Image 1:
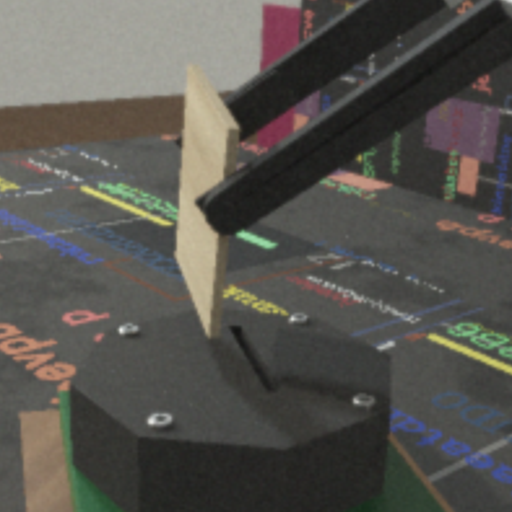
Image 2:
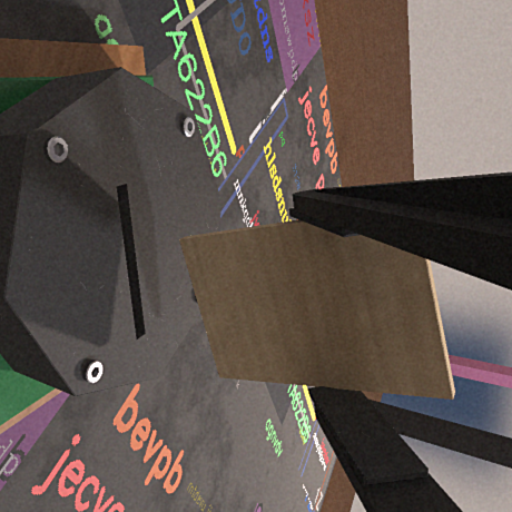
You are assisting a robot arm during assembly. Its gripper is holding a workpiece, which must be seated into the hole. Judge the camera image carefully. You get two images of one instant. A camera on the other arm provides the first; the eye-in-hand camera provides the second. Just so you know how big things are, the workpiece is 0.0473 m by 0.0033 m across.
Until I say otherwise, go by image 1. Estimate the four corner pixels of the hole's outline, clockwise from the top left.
[227, 326], [241, 325], [282, 390], [267, 392]

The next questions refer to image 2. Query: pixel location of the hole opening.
[131, 264]

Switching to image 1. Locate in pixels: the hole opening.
[253, 356]

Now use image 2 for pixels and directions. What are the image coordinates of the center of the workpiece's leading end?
[202, 308]

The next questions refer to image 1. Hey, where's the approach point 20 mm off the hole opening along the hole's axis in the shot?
[255, 295]

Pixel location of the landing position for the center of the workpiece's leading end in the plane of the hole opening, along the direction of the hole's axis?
[195, 336]

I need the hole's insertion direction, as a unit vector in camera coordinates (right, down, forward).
[-0.06, 0.93, 0.37]

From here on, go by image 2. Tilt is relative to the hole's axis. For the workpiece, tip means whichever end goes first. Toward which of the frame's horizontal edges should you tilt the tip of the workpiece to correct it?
Toward the top edge

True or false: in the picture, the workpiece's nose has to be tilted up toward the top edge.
True

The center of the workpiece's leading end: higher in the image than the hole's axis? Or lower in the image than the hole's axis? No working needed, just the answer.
lower

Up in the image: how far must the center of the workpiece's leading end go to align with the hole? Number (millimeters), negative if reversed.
9.3

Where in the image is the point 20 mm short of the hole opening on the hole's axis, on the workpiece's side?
[186, 273]

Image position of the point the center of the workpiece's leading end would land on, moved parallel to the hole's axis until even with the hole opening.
[166, 301]

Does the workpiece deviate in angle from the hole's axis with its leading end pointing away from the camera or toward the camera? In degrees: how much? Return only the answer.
away, 6°

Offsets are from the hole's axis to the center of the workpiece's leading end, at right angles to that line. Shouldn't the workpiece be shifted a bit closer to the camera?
Yes

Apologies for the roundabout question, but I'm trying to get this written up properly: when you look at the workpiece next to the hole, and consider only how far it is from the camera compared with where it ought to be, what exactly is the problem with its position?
It's too far from the camera

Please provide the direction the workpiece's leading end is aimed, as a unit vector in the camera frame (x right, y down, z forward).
[-0.76, 0.10, 0.64]

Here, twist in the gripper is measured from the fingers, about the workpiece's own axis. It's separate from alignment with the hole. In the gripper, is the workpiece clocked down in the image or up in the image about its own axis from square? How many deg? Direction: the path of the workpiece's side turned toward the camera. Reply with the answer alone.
down, 6°

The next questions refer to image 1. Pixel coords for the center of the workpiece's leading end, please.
[196, 294]

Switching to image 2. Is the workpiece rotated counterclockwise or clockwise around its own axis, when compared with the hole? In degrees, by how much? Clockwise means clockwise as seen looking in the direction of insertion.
counterclockwise, 2°
